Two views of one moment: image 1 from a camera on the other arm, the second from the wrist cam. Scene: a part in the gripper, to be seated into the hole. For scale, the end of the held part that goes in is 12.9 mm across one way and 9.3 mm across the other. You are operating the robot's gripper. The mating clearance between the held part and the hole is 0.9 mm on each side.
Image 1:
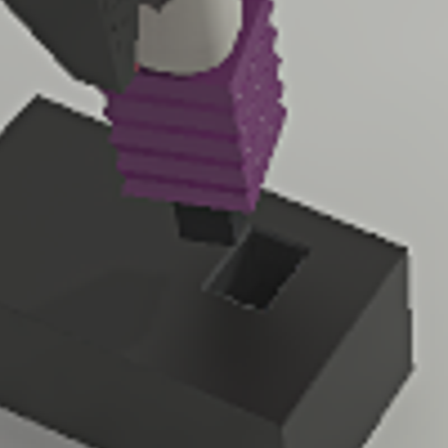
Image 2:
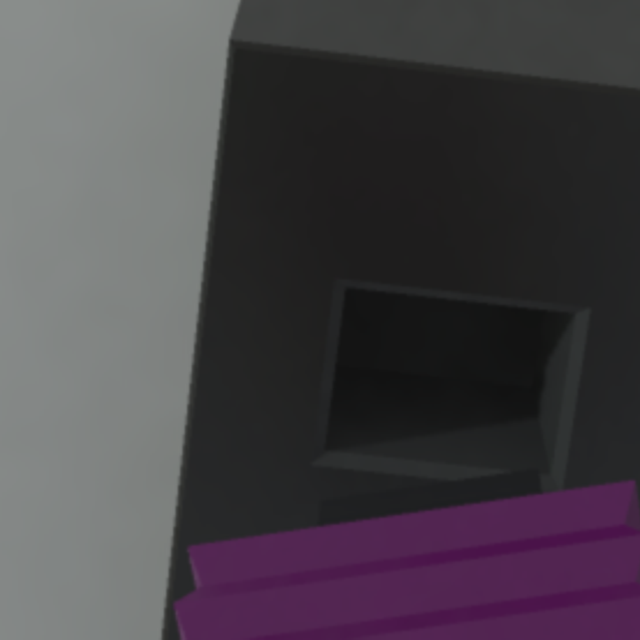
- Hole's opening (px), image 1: x=257, y=267
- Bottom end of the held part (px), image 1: x=218, y=216
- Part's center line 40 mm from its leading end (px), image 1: x=185, y=35
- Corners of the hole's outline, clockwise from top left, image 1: x=251, y=226, x=307, y=250, x=263, y=309, x=206, y=285
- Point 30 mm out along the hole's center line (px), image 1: x=238, y=149
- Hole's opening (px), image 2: x=449, y=386
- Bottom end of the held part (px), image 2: x=442, y=551
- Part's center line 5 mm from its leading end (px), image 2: x=442, y=594
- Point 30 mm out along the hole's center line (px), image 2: x=475, y=623
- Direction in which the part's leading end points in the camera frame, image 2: [0.01, -0.23, 0.97]
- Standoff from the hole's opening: 10 mm
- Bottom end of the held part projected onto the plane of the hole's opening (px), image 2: x=436, y=478
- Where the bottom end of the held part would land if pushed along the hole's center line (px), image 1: x=225, y=254
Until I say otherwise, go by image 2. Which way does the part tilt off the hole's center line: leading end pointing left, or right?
Right
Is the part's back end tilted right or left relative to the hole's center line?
Left
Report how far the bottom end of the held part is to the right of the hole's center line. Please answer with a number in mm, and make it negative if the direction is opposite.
-1
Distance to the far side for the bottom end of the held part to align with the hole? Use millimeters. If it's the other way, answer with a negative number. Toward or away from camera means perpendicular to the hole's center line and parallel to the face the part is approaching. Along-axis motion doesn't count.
-6
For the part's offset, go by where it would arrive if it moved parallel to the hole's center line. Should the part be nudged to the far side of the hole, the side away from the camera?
No
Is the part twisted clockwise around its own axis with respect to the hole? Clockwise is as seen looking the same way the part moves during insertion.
No
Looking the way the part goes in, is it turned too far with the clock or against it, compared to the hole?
Against it
